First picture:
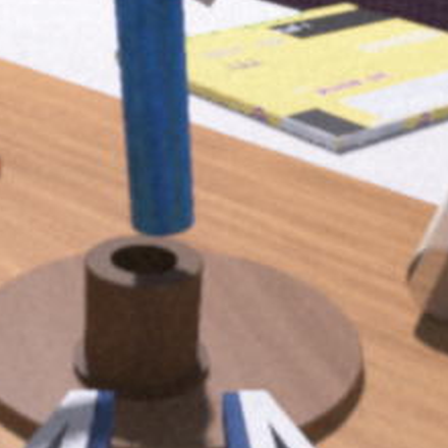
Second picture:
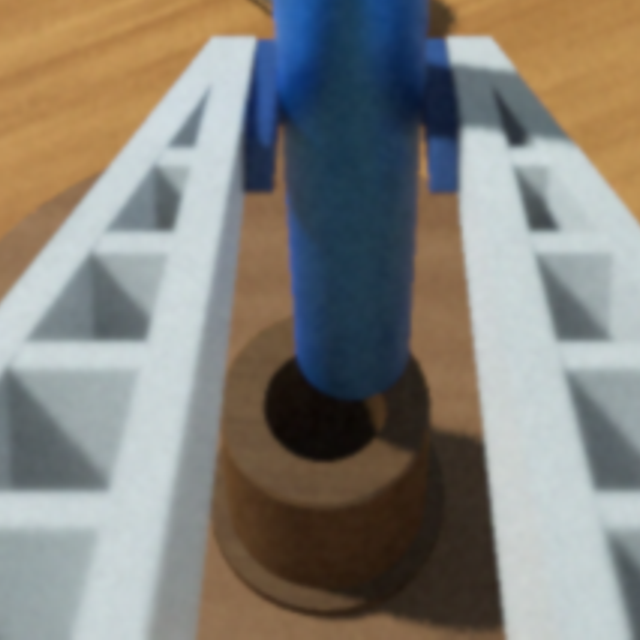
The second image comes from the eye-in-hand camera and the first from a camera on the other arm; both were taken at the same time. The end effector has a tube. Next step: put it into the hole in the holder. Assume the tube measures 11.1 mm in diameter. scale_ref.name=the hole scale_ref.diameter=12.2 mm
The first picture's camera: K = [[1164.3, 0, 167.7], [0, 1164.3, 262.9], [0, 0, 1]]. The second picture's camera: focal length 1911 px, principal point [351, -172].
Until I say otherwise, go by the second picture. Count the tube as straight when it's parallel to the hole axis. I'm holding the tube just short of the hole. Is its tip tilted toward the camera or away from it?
Away from the camera.

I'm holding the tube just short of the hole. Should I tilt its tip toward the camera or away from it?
Toward the camera.

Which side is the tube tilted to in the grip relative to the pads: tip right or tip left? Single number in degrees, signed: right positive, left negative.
0.2

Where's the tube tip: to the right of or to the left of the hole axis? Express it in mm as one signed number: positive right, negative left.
2.8

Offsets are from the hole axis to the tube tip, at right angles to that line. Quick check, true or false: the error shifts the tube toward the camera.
False
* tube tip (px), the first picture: [162, 221]
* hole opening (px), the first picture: [144, 259]
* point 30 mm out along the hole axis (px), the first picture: [149, 96]
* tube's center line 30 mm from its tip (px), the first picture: [152, 54]
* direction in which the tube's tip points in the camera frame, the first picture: [0.05, 0.87, 0.48]
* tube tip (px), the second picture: [353, 343]
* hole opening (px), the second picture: [324, 404]
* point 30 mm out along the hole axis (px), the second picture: [321, 242]
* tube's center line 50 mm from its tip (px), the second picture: [351, 80]
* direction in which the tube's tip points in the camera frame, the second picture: [0.00, 0.61, 0.79]
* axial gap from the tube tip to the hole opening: 8.2 mm
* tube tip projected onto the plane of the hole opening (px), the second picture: [352, 384]
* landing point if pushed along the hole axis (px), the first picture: [161, 264]

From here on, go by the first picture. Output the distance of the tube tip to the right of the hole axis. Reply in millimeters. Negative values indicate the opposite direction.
3.0

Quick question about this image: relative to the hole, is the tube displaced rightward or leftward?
It's displaced rightward.

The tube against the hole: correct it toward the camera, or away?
away

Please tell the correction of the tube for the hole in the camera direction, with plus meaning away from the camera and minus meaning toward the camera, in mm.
+1.7 mm
